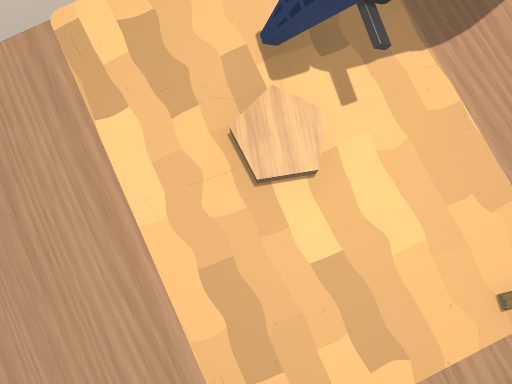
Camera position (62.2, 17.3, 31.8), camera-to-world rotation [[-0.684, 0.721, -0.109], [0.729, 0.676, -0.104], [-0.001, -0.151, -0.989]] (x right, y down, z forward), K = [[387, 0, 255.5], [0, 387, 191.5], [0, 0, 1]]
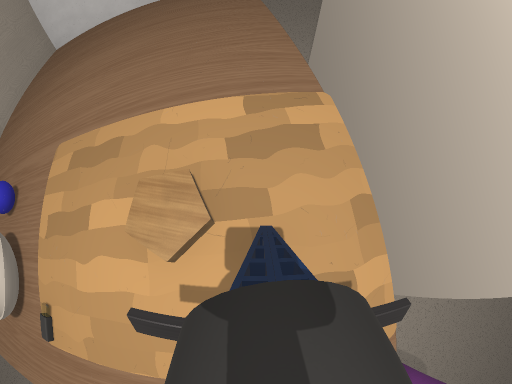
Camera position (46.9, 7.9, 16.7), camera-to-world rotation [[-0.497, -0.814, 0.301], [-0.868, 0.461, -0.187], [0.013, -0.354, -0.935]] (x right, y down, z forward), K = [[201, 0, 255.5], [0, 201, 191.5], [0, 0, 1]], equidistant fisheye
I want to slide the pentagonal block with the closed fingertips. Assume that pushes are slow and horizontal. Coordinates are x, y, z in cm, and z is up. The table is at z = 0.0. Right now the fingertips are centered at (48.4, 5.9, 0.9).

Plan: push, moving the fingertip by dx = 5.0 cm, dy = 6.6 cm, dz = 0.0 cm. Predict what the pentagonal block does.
It slides along with almost no turn.
